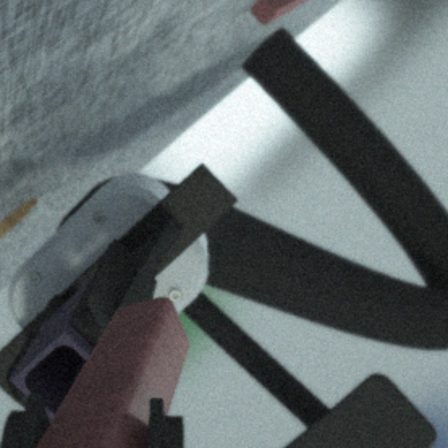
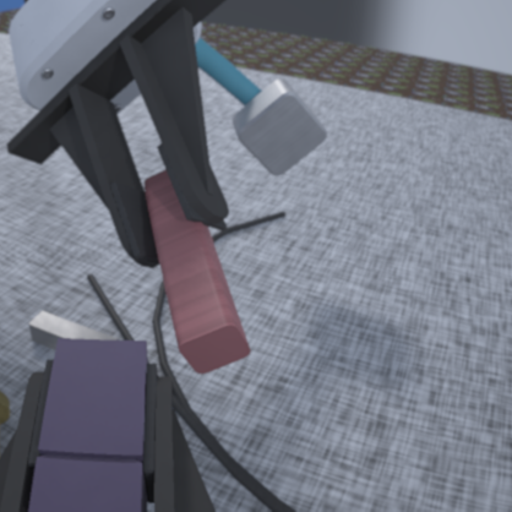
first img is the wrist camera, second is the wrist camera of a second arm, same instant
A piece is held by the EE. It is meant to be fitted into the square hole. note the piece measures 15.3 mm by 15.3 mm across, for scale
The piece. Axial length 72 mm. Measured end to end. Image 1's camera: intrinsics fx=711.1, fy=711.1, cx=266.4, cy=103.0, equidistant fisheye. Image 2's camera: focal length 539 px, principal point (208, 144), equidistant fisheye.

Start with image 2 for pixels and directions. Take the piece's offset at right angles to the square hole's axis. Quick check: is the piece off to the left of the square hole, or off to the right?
It's off to the right.

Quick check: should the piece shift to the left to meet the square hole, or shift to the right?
It should shift to the left.

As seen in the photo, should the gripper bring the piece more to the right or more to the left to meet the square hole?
It should bring it more to the left.

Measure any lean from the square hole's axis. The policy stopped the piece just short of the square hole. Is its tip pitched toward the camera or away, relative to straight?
Its tip is pitched toward the camera.

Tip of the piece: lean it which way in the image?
Left

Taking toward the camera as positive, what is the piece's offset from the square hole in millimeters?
4.6 mm

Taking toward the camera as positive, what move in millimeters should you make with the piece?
-4.6 mm
